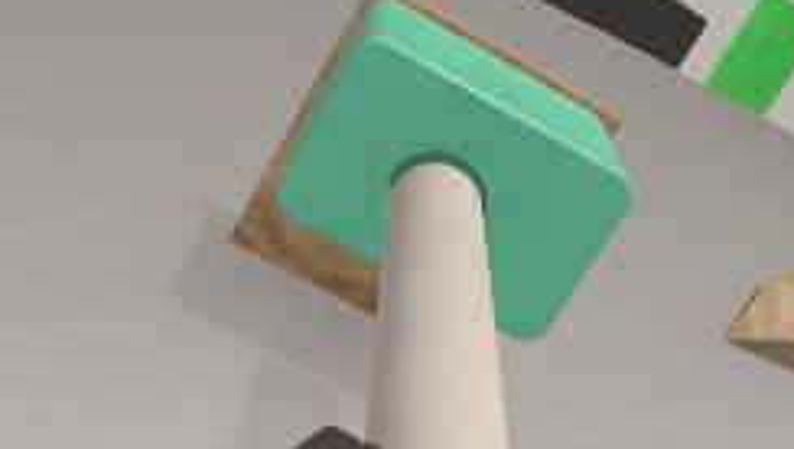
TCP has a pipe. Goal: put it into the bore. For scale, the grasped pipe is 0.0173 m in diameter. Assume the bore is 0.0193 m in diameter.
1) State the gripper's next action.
It's lined up and straight, so push it straight in.
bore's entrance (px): (434, 202)
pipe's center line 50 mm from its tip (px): (435, 313)
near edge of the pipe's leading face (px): (434, 163)
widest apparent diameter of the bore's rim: 102 px
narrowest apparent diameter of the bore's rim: 96 px
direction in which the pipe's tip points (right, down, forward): [0.00, -0.47, 0.88]
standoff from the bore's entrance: 5.3 mm
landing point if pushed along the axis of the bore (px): (434, 199)
